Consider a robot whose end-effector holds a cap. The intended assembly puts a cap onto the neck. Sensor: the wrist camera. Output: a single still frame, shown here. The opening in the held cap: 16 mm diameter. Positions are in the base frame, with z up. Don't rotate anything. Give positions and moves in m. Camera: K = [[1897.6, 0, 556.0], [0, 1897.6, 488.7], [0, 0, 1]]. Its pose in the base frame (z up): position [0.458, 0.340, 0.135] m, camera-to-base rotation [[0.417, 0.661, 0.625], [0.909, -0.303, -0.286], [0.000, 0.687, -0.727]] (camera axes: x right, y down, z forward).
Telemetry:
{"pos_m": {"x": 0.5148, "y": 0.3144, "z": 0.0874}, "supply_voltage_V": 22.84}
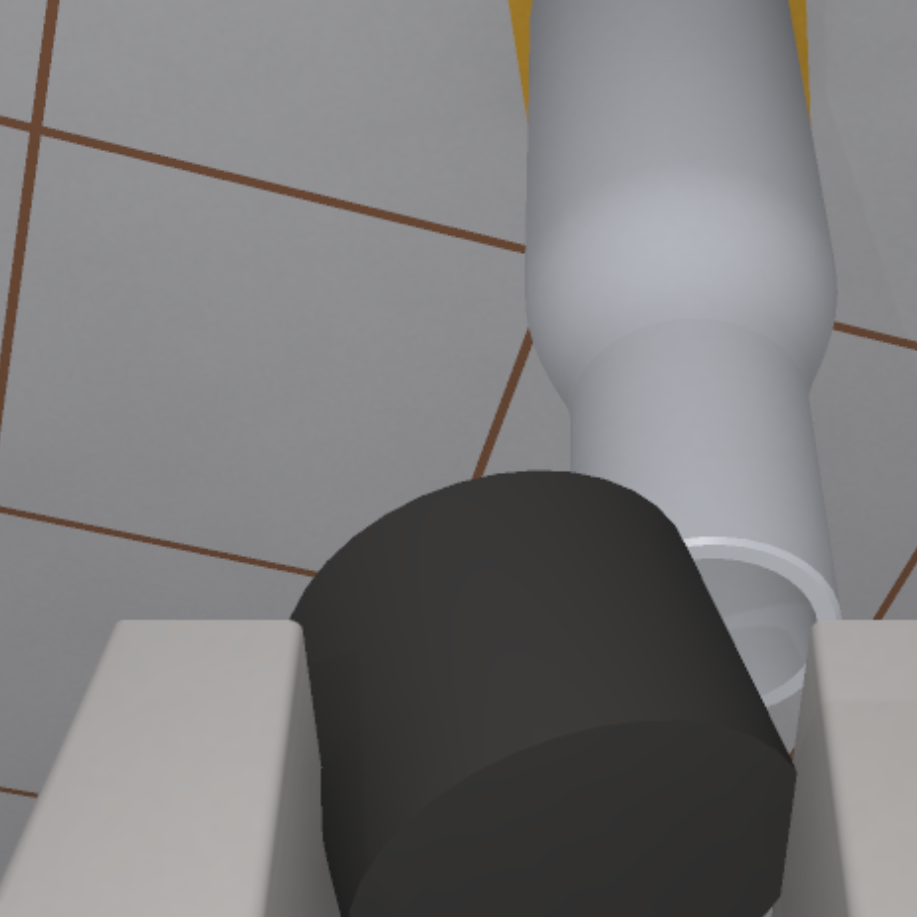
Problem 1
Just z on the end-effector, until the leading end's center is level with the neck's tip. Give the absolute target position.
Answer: {"x": 0.5148, "y": 0.3144, "z": 0.0750}
